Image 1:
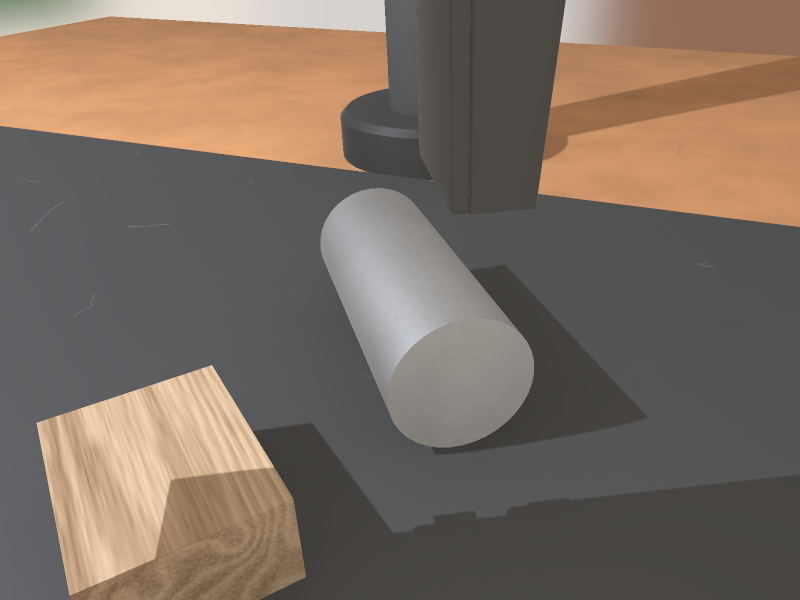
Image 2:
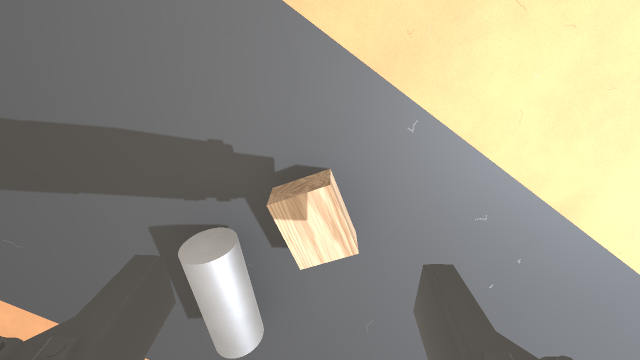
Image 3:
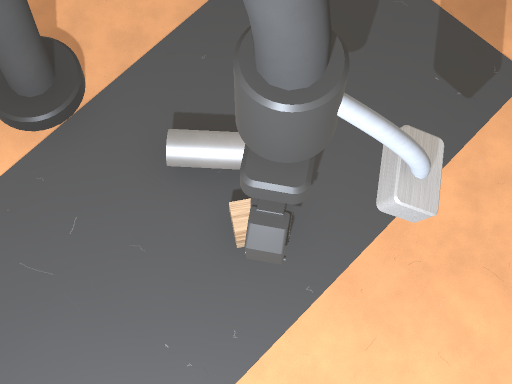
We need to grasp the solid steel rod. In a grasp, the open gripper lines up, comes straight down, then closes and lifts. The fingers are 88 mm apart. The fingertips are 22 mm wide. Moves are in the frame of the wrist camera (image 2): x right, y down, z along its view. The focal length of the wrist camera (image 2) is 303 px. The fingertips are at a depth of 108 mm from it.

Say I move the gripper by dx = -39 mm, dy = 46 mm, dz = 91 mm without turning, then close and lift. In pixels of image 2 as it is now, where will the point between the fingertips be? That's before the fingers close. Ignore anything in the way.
(245, 306)

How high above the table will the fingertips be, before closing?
13 mm

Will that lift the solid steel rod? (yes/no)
yes
